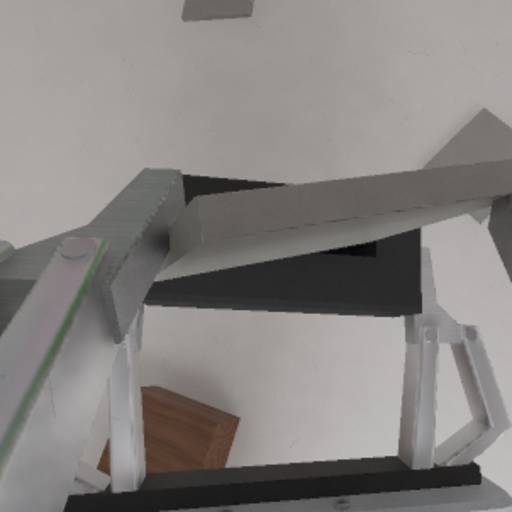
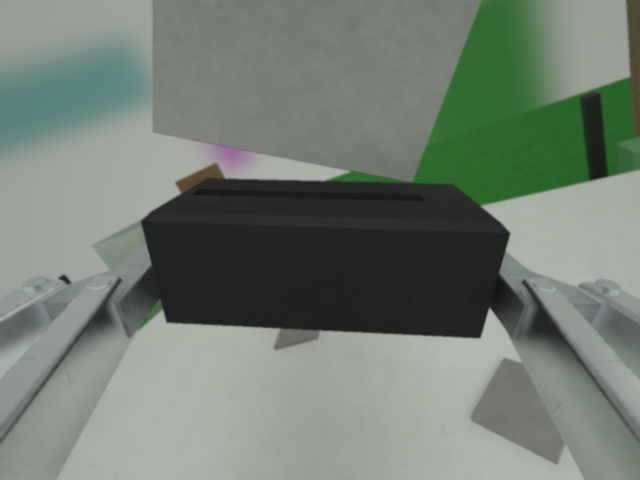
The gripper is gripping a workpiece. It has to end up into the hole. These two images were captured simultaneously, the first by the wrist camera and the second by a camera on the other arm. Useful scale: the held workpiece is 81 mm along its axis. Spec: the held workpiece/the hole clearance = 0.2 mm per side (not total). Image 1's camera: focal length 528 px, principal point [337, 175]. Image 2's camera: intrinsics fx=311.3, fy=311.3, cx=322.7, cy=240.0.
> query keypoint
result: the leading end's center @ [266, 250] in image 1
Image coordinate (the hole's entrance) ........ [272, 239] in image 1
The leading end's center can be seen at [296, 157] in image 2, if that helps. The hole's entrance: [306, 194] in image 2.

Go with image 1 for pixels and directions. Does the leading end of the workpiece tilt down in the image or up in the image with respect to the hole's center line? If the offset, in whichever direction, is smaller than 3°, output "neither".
neither
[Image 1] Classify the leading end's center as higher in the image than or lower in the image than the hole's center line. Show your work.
Leading end at [266, 250], hole at [272, 239]
Gap along the axis ≈ 12.0 mm
Pushed straight in, it lands at [263, 256]
Its miss has a component of 16.5 px down in the image
Scale that way ≈ 3.1 px/mm
Offset = 16.5 / 3.1 = 5.3 mm
So: Lower
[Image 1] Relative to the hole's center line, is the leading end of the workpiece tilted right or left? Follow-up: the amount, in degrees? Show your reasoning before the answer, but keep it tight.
Leading end at [266, 250]
50 mm back along its center line: [334, 221]
If it were straight, that would be at [282, 212]
The difference has a component of 53.7 px right
At about 4.67 px/mm, that's 53.7 / 4.67 = 11.5 mm
Its rear end leans asin(11.5 / 50) = 13° that way, so its leading end points left
So: Left, 13°
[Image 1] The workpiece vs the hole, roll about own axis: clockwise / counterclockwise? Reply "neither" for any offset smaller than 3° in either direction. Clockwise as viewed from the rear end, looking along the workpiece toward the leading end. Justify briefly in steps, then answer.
Across its leading end, its midline runs from [264, 239] to [268, 260]
Matched to the hole, that would run from [267, 239] to [265, 260]
So it's rolled about 15° counterclockwise
So: Counterclockwise
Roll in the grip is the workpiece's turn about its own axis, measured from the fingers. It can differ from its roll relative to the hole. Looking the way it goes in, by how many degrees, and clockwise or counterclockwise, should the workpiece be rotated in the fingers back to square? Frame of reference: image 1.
It should be rotated 15° clockwise back to square.
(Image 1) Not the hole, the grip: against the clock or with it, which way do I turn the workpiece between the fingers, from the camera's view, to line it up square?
with
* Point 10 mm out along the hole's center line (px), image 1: [274, 234]
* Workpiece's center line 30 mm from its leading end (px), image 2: [321, 30]
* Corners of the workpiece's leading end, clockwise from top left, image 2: [152, 132], [159, 127], [402, 176], [411, 183]
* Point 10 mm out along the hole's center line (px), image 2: [306, 161]
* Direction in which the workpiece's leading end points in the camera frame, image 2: [-0.24, 0.87, 0.44]
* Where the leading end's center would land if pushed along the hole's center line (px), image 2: [297, 199]
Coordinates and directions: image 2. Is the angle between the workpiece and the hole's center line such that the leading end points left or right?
Left
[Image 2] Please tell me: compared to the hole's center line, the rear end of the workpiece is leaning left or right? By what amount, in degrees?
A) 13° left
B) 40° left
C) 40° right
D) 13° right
D
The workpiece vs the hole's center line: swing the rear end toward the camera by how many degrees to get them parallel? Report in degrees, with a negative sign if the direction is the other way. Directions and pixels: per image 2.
-3
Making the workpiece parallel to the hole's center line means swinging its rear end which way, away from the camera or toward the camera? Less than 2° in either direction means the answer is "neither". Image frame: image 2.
Away
